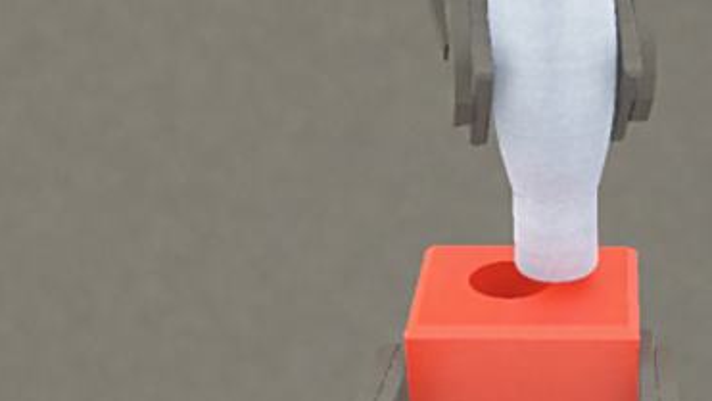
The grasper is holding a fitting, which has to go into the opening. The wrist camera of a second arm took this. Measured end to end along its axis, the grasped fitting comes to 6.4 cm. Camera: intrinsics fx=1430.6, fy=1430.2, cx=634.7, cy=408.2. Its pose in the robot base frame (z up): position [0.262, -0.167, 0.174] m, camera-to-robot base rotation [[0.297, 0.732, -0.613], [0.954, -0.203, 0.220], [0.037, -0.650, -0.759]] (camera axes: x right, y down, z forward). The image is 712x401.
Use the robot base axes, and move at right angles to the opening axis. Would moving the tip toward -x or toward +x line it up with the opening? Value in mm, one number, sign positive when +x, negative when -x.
-0.1
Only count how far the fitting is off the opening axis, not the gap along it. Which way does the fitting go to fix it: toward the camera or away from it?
Toward the camera, 1.3 mm.
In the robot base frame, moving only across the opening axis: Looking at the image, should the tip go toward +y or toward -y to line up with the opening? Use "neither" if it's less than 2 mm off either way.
-y
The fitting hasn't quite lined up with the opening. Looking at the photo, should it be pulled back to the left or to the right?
It should be pulled back to the left.
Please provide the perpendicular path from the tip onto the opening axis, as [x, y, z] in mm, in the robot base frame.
[-0.1, -5.8, 0.4]
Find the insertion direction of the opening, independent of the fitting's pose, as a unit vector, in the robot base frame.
[0.29, -0.07, -0.96]
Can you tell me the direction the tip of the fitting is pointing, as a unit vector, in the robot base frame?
[0.30, -0.07, -0.95]
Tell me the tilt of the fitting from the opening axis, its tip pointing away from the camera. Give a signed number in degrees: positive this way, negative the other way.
-1
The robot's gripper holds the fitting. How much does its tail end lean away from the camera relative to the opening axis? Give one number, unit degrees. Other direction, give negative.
1
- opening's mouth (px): [510, 279]
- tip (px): [556, 264]
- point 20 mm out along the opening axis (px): [504, 121]
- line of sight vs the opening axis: 63°
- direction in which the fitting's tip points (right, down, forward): [-0.01, 0.85, 0.53]
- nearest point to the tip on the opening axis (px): [510, 270]
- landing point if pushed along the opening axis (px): [556, 273]
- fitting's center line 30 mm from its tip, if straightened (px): [552, 19]
